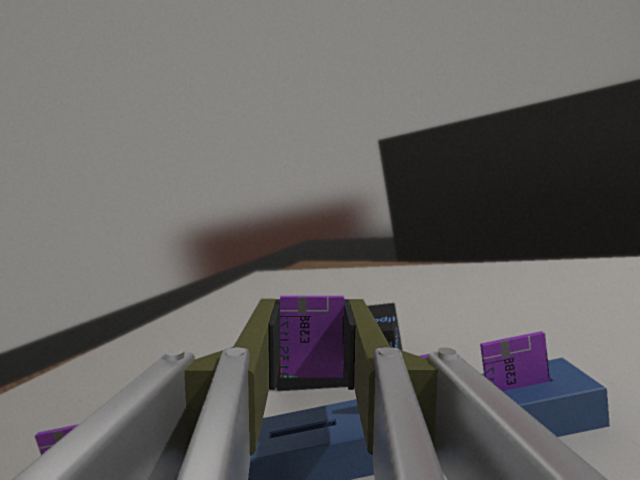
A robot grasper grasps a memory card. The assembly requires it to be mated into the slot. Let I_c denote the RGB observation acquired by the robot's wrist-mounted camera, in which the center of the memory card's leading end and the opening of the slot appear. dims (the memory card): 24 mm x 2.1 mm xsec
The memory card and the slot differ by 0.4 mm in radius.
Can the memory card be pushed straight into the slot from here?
Not yet. Tilt the memory card's top 11 deg to the left, pivoting on its bottom. Move the memory card 8 mm to the left and 5 mm nearer to the camera. Then slide it straight in.

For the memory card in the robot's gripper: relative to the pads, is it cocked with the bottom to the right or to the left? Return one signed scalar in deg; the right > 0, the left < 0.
0
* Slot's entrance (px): [302, 428]
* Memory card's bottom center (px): [311, 376]
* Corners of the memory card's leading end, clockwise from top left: [280, 375], [342, 375], [343, 377], [280, 377]
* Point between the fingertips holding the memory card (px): [312, 326]
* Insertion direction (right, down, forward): [0.19, 0.97, 0.17]
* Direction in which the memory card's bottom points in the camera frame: [-0.01, 0.99, 0.15]
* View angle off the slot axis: 56 deg
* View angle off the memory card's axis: 62 deg
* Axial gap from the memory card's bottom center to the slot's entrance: 17 mm
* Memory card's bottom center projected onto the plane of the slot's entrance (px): [320, 415]
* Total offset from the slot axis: 9 mm
